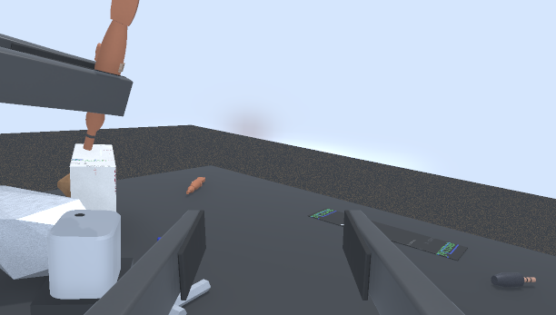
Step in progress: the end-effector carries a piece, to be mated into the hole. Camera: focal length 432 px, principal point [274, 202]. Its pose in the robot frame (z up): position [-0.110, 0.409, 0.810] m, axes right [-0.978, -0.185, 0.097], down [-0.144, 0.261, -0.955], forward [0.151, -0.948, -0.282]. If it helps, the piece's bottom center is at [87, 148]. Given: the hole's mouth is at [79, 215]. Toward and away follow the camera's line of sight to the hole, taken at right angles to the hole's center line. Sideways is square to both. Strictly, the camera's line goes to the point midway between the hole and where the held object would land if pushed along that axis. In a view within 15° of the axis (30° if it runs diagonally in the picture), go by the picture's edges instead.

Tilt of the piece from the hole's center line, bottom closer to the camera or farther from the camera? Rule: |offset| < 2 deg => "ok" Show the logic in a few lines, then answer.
If it were straight, the piece would be seen about 79° from end-on
It's seen about 70° from end-on
Its rear end leans 79 - 70 = 9° closer to the camera, so its bottom points farther from the camera
=> farther

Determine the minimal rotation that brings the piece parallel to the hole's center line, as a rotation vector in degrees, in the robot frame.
[0, 17, 0]

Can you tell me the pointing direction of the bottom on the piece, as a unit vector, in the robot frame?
[0.29, 0.00, -0.96]

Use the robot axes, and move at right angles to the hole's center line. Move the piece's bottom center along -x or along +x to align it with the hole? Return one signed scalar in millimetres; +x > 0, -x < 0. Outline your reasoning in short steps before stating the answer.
Move right ≈ -3.8 mm, along [-0.83, -0.56, 0.00]
Move farther from the camera ≈ -0.7 mm, along [0.56, -0.83, 0.00]
x: -3.8 × -0.83 + -0.7 × 0.56 = 2.8 mm
=> 2.8

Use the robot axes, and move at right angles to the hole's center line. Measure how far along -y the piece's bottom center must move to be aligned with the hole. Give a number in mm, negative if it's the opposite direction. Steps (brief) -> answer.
Move right ≈ -3.8 mm, along [-0.83, -0.56, 0.00]
Move farther from the camera ≈ -0.7 mm, along [0.56, -0.83, 0.00]
y: -3.8 × -0.56 + -0.7 × -0.83 = 2.7 mm
=> -2.7

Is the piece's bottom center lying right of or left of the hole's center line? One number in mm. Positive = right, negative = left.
3.8

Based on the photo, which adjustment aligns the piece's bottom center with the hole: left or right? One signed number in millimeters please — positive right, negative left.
-3.8

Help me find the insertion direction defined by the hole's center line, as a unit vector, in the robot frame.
[0.00, 0.00, -1.00]

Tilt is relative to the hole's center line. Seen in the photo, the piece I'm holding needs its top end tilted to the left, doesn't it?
Yes

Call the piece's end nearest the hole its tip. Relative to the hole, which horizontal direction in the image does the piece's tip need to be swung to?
Right

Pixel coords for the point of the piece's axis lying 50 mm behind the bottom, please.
[117, 32]

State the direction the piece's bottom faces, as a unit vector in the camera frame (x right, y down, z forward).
[-0.37, 0.87, 0.32]

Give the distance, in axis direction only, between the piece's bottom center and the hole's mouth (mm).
29.5 mm

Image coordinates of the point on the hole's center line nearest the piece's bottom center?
[77, 148]

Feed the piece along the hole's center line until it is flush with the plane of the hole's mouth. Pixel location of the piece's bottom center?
[88, 214]
